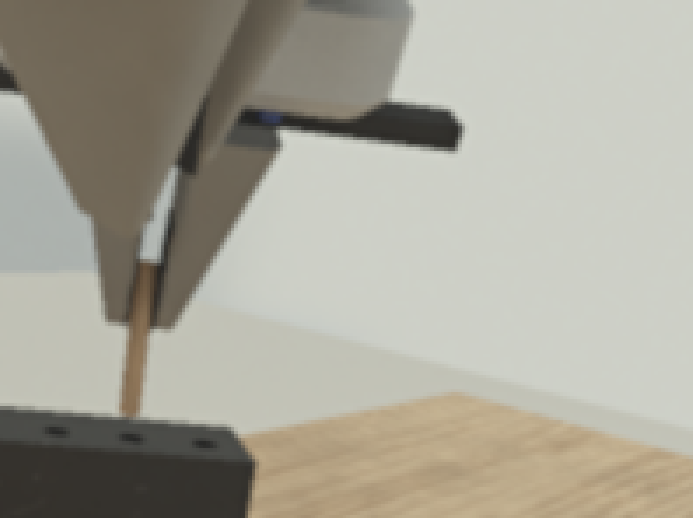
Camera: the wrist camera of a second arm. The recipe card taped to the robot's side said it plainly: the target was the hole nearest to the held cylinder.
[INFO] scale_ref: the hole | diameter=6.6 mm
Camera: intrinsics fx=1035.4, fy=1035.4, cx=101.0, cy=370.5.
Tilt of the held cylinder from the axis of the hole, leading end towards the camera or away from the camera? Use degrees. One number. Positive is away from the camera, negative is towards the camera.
3
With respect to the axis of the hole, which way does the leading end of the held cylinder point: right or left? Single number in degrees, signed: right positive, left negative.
1
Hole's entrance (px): (131, 437)
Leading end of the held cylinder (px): (129, 412)
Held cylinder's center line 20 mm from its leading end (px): (138, 332)
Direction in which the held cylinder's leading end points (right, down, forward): [-0.10, 0.96, 0.28]
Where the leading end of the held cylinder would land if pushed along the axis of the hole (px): (126, 436)
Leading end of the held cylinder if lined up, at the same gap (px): (135, 413)
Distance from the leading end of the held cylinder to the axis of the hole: 1 mm
